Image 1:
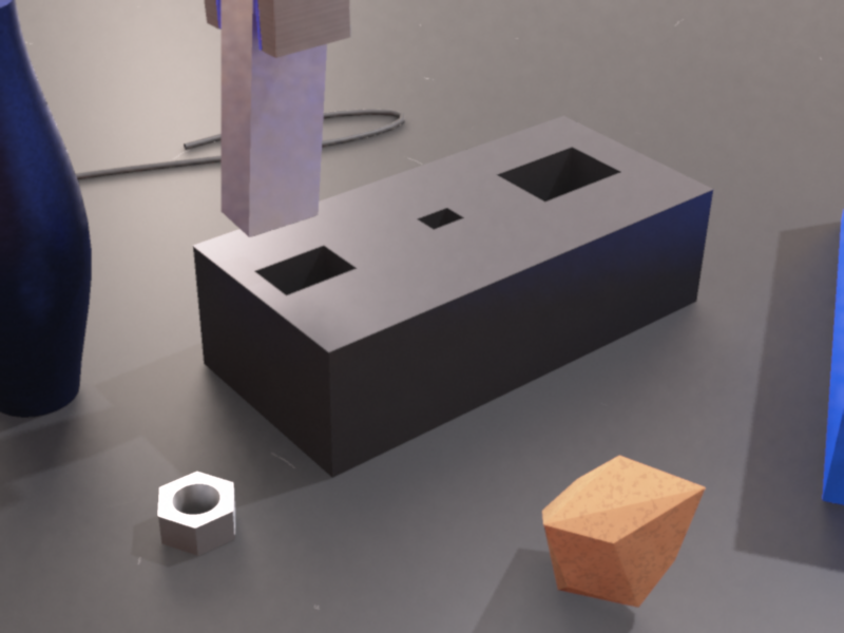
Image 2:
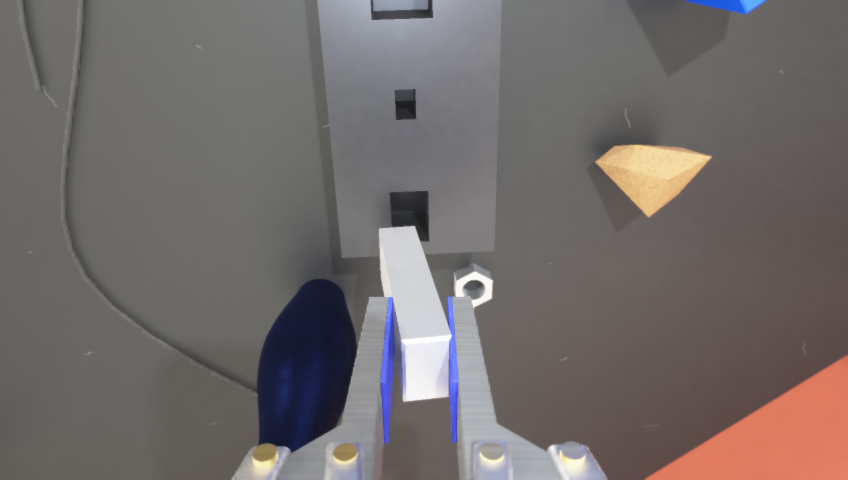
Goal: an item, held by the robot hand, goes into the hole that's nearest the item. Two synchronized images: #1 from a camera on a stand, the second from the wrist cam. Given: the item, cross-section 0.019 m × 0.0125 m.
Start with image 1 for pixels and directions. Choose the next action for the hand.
Swing the item's back end 4° to the left and 4° away from the viewer, pivoting on its leading end. Shift the item 7.9 mm to the right and 0.9 mm toward the viewer. Then slide it straight in.
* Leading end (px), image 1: x=269, y=216
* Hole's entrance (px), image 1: x=305, y=269
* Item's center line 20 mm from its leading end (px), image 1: x=271, y=141
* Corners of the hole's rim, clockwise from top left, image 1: x=253, y=271, x=323, y=245, x=357, y=268, x=286, y=295
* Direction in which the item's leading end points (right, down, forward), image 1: [-0.09, 0.79, 0.60]
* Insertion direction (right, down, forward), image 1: [-0.01, 0.84, 0.55]
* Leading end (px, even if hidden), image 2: x=397, y=250
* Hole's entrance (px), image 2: x=409, y=217
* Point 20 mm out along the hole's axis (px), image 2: x=411, y=241
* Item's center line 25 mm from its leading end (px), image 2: x=406, y=285
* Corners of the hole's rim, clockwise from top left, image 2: x=389, y=192, x=428, y=190, x=429, y=241, x=392, y=242
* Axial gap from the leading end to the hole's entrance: 14.6 mm
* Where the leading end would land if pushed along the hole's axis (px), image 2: x=397, y=233
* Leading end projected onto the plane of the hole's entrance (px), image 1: x=272, y=269
